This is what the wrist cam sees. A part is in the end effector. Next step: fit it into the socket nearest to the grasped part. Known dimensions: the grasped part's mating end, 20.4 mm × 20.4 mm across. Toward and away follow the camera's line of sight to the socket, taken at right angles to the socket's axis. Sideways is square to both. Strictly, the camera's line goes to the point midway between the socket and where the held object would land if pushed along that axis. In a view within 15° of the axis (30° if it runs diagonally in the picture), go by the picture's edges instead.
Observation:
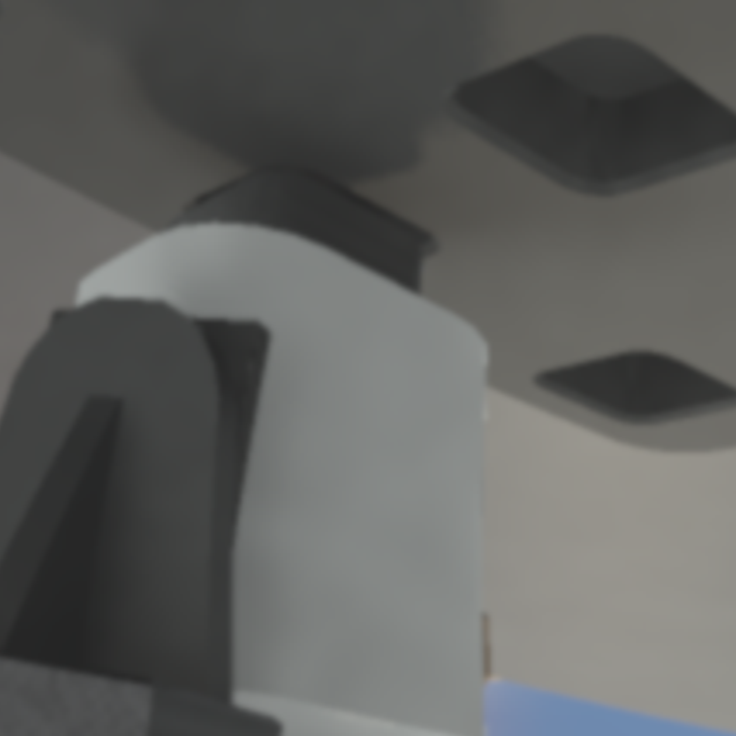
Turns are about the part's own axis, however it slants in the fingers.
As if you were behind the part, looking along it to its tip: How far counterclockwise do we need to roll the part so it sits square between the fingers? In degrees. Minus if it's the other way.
-24.8

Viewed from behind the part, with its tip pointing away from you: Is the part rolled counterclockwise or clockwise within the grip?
Counterclockwise

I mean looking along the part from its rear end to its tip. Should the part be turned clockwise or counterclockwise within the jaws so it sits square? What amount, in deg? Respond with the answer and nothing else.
Clockwise, 24.8°
